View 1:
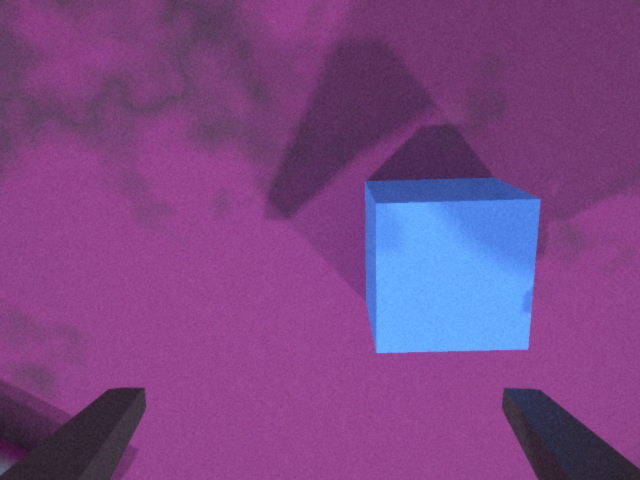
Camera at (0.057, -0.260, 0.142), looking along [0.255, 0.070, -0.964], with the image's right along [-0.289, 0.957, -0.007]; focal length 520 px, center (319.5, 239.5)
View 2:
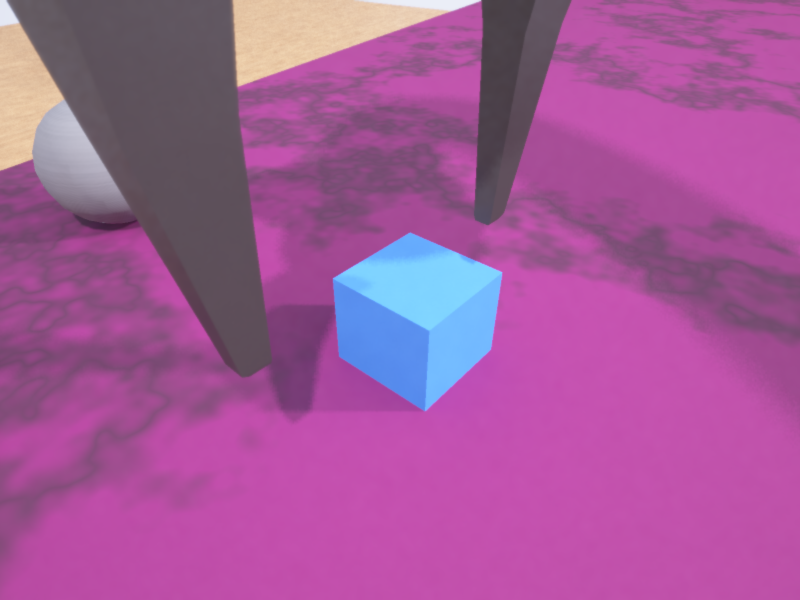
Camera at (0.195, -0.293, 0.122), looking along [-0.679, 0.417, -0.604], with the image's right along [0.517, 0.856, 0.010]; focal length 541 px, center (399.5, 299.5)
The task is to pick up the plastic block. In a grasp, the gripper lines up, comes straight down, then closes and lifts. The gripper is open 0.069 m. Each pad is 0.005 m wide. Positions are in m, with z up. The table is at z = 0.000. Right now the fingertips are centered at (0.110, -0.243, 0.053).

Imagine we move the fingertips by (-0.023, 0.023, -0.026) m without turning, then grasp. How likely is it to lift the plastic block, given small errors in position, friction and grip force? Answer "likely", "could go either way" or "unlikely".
likely

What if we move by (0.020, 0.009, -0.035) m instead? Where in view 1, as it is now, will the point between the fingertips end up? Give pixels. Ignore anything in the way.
(334, 398)

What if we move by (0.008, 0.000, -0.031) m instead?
(314, 354)

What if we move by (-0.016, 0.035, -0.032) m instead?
(477, 308)

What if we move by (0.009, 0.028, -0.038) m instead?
(411, 374)

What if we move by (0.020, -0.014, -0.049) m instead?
(257, 350)

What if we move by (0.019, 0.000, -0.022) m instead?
(301, 412)
